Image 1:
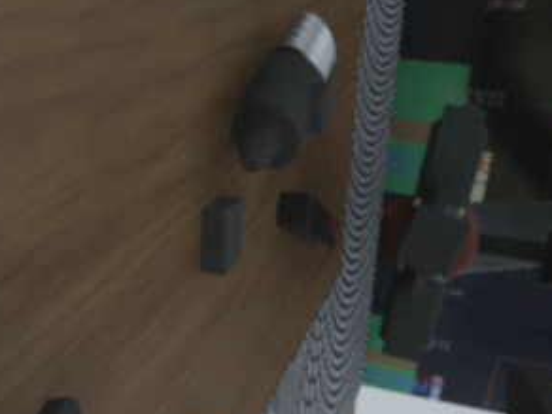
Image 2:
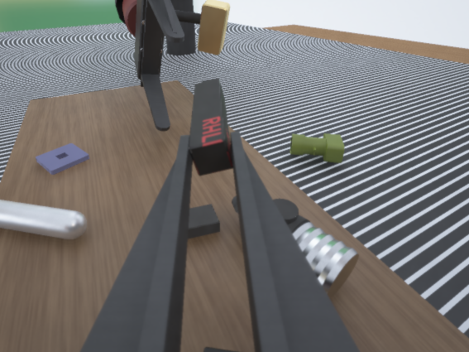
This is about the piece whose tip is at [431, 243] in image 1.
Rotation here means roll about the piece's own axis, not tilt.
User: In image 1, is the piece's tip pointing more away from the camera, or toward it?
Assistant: Toward
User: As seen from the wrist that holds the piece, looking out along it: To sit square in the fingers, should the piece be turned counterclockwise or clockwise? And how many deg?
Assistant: Clockwise, 12°
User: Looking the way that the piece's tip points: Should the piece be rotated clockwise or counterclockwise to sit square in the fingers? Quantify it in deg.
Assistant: Clockwise, 12°
